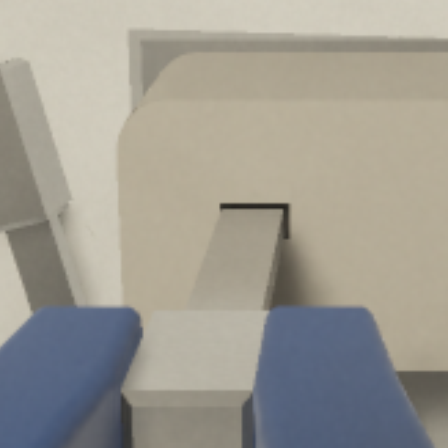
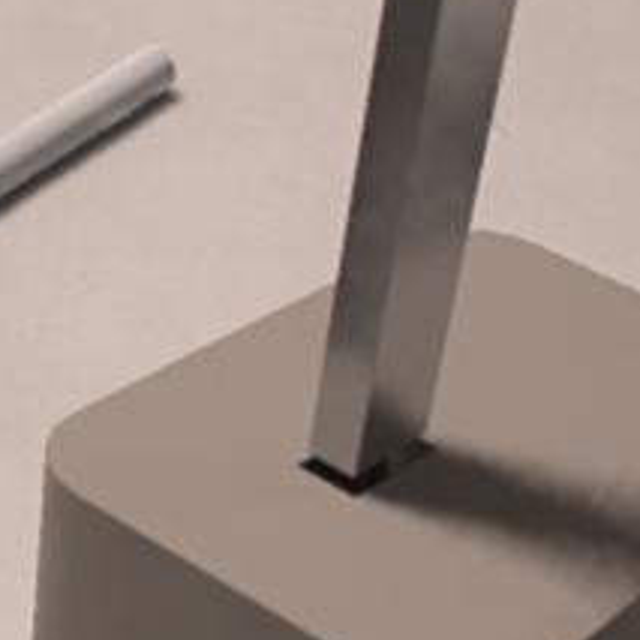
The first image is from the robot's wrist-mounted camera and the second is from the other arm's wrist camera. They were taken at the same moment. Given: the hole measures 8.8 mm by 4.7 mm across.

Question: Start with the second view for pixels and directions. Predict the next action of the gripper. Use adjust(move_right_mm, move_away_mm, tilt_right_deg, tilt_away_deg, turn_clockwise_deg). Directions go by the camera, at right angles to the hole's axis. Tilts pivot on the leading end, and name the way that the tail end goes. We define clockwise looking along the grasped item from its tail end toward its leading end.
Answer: adjust(0.1, 0.2, 0, 0, 0)
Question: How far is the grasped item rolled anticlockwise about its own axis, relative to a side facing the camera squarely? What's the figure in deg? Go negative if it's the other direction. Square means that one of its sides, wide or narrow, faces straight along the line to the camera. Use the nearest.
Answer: -31
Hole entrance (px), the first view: (255,221)
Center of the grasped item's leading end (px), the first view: (252,223)
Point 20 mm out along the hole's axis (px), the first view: (245,261)
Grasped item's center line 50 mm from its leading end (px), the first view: (219,344)
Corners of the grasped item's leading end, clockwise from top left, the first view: (221,208), (283,209), (283,237), (222,236)
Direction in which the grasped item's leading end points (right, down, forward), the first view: [0.01, -0.28, 0.96]
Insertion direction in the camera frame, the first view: [0.00, -0.28, 0.96]
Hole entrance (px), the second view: (367,456)
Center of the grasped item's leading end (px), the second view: (368,441)
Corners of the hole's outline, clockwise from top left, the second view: (295,465), (379,416), (437,447), (355,498)
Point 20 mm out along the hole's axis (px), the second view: (424,161)
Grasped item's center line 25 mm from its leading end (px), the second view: (440,59)
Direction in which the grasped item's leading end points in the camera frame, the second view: [-0.13, 0.76, 0.64]
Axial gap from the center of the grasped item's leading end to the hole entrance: 1.2 mm
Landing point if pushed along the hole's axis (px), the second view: (365,457)
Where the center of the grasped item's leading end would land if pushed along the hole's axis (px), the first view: (253,220)
